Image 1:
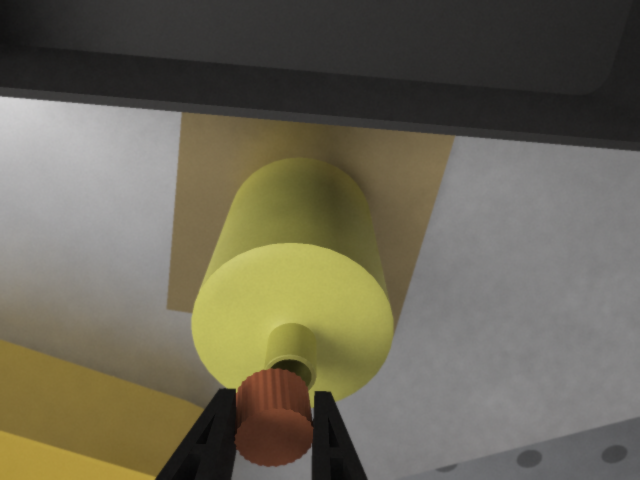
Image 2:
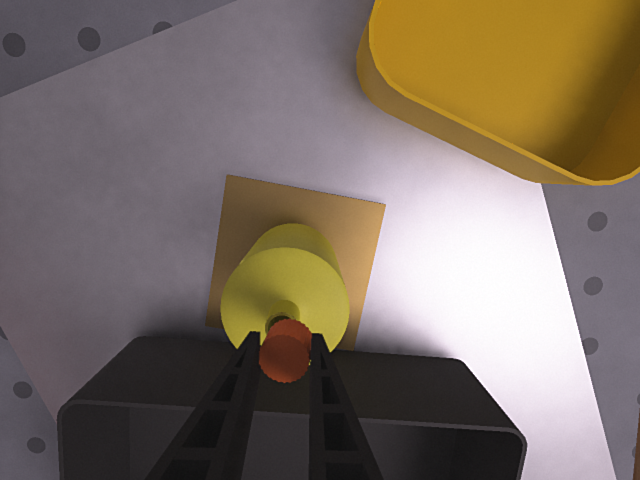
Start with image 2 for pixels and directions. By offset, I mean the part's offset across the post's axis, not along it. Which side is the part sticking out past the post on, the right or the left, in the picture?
right

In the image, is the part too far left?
No

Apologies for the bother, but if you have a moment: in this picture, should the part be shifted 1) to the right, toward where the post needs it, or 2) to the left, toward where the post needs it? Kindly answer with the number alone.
2

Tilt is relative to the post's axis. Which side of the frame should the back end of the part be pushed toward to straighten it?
Right

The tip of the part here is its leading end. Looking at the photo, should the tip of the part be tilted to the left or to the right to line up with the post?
To the left.

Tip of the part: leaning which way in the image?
Right
